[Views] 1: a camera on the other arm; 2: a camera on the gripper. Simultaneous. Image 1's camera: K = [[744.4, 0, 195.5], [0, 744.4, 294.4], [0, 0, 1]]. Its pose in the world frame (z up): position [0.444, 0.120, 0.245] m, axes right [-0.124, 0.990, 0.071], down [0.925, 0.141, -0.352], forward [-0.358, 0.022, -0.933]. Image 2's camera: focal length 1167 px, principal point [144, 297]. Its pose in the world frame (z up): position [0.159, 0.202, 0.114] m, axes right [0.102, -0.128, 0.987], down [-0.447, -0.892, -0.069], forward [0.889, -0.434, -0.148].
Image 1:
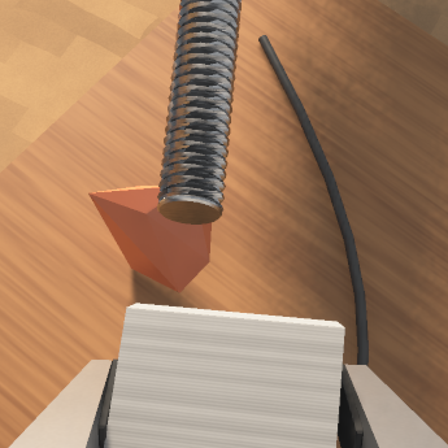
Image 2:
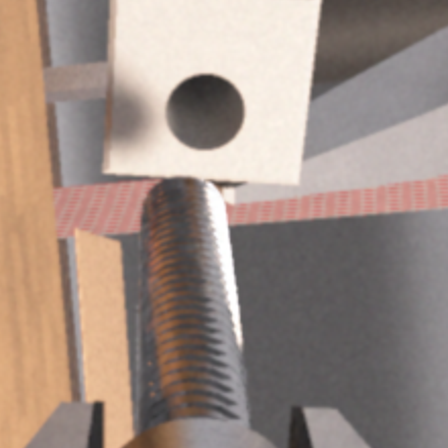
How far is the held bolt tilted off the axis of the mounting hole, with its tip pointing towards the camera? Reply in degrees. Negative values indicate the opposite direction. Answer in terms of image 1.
-0.9
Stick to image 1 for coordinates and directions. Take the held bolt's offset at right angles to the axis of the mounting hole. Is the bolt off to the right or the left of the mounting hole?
It's off to the left.
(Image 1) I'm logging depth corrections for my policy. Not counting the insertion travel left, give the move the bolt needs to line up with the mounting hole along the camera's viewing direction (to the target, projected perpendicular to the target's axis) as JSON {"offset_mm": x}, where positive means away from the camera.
{"offset_mm": -6}
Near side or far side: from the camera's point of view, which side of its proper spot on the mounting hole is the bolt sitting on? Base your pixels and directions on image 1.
Far side
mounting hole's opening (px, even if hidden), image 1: [216, 335]
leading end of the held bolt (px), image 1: [189, 213]
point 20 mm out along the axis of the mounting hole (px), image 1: [227, 248]
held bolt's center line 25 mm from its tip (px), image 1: [199, 117]
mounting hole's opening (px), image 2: [205, 112]
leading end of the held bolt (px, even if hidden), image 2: [182, 211]
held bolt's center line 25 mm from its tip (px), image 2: [185, 271]
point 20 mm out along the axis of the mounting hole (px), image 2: [207, 143]
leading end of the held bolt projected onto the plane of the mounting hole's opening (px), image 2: [181, 159]
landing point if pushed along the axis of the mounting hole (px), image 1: [171, 335]
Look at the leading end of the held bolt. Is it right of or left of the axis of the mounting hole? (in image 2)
left
